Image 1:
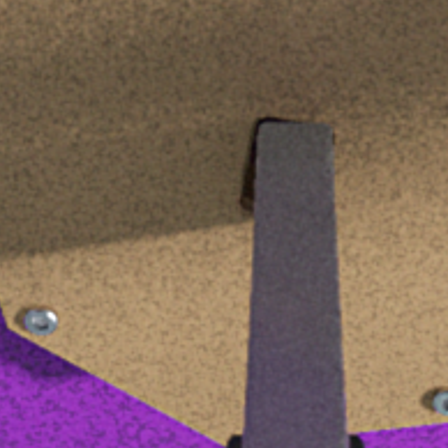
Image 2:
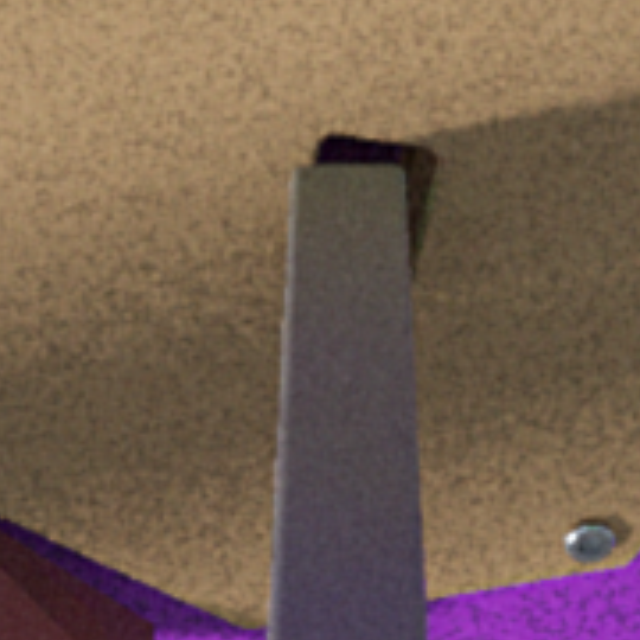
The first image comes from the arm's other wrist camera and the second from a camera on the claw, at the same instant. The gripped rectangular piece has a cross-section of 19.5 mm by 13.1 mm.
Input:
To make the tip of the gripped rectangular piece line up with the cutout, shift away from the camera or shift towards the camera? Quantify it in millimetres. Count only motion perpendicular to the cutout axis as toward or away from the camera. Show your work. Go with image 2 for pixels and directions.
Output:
Image 2: tip at (348, 233), cutout at (364, 217)
Image 1: tip at (295, 166), cutout at (284, 172)
Let g be the gap along the axis, d the offset away from image 2's camera, and s the offset to the right in image 2
s ≈ -2.1 mm
In image 2 it looks 1.6 mm out along the axis: 0.53 g + 0.85 d + 0.01 s = 1.6
In image 1 it looks -1.3 mm out along the axis: 0.5 g - 0.85 d + 0.15 s = -1.3
Solving: g = 0.6 mm, d = 1.5 mm
Answer: towards, 1.5 mm

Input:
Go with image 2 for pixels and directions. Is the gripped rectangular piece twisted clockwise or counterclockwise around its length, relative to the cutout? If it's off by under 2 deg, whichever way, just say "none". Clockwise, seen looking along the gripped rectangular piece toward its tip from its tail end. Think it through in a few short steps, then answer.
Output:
Across its tip, its midline runs from (302, 233) to (393, 233)
Matched to the cutout, that would run from (303, 224) to (392, 241)
So it's rolled about 12° counterclockwise
Answer: counterclockwise

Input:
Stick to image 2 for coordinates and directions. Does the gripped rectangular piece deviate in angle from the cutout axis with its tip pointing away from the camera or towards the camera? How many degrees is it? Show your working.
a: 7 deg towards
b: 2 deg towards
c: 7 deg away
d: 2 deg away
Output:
If it were straight, the gripped rectangular piece would be seen about 33° from end-on
It's seen about 31° from end-on
Its tail end leans 33 - 31 = 2° towards the camera, so its tip points away from the camera
Answer: d

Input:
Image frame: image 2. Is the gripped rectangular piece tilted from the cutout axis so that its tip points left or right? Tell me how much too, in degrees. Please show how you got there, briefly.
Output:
Tip at (348, 233)
50 mm back along its center line: (348, 501)
If it were straight, that would be at (371, 512)
The difference has a component of 22.7 px left
At about 10.44 px/mm, that's 22.7 / 10.44 = 2.2 mm
Its tail end leans asin(2.2 / 50) = 3° that way, so its tip points right
Answer: right, 3 deg

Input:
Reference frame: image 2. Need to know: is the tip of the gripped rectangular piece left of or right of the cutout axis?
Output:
left
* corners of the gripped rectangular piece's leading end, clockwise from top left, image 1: (265, 125), (325, 125), (324, 206), (266, 206)
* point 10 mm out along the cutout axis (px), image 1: (281, 200)
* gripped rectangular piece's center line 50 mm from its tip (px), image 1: (295, 340)
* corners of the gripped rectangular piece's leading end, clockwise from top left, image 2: (301, 169), (394, 169), (392, 294), (303, 294)
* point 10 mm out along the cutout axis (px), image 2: (368, 264)
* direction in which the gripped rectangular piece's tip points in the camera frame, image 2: [0.00, -0.51, 0.86]
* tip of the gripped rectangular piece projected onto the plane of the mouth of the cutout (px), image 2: (347, 230)
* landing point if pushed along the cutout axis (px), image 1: (295, 164)

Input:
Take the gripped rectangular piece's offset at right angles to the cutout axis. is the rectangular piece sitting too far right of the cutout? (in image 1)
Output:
yes
